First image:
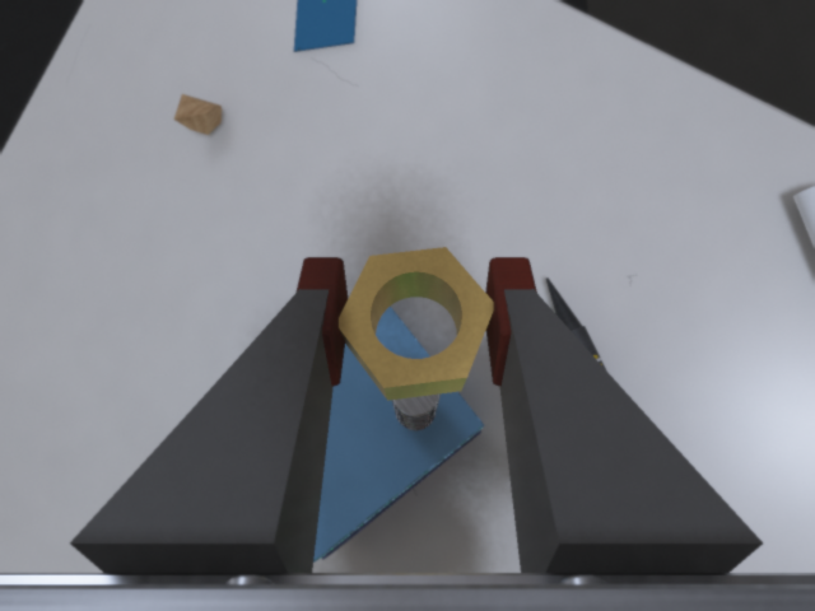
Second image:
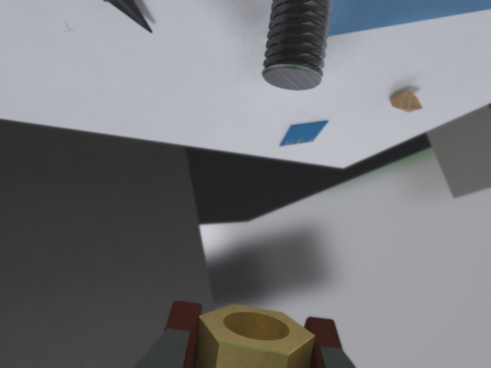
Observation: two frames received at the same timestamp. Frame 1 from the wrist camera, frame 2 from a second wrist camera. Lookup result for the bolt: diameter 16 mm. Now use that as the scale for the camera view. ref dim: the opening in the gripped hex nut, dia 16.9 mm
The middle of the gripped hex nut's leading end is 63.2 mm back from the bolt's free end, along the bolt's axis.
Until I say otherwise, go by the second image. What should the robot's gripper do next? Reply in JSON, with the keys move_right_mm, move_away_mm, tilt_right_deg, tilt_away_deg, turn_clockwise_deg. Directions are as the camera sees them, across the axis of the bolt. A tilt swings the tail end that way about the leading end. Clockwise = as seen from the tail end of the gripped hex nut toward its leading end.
{"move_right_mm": 0.3, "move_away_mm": -0.1, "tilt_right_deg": 0, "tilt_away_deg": 0, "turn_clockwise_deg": 0}
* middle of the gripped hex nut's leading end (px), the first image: (416, 334)
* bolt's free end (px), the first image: (415, 391)
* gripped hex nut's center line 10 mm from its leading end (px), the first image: (416, 320)
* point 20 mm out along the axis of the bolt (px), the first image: (415, 378)
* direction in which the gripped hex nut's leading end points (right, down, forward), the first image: [0.00, 0.34, 0.94]
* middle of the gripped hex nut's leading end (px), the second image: (256, 324)
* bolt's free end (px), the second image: (291, 80)
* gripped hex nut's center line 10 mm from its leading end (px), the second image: (250, 365)
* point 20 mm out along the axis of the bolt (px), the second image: (280, 155)
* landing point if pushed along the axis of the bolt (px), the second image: (290, 80)
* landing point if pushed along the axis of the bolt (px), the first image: (416, 391)
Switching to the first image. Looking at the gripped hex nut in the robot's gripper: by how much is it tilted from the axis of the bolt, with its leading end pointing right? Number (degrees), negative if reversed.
0
